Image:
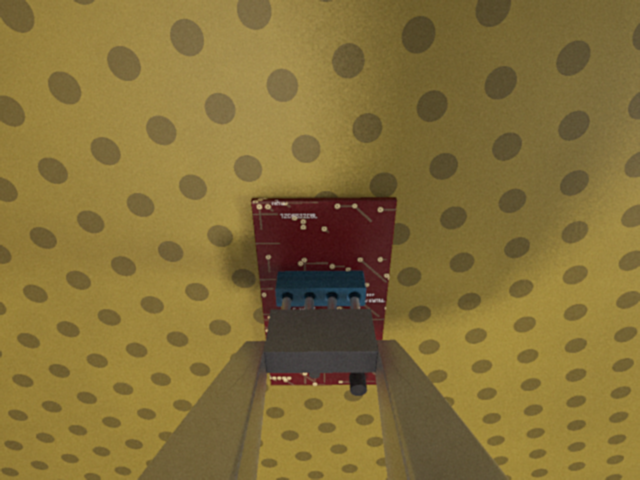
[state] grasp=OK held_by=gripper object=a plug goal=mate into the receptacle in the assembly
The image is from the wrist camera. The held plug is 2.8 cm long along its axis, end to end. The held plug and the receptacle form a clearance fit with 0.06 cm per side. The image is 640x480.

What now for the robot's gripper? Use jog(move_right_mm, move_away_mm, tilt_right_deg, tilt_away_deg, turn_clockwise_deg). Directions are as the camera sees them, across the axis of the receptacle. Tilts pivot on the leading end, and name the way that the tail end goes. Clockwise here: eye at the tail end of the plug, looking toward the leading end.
jog(0.1, -0.1, 0, 0, 0)
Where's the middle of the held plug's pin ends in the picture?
(320, 300)
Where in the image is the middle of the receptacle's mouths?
(320, 297)
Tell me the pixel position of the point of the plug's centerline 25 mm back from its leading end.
(321, 354)
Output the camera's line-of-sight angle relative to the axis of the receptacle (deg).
40°
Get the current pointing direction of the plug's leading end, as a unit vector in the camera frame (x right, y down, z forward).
[0.00, -0.52, 0.85]
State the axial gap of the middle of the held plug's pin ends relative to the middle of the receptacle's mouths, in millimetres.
1.8 mm
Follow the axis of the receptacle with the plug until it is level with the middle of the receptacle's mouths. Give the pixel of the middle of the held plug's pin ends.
(320, 297)
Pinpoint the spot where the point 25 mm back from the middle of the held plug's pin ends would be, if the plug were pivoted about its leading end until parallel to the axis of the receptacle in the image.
(321, 354)
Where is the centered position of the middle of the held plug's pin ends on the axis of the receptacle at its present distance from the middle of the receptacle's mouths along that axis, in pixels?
(320, 300)
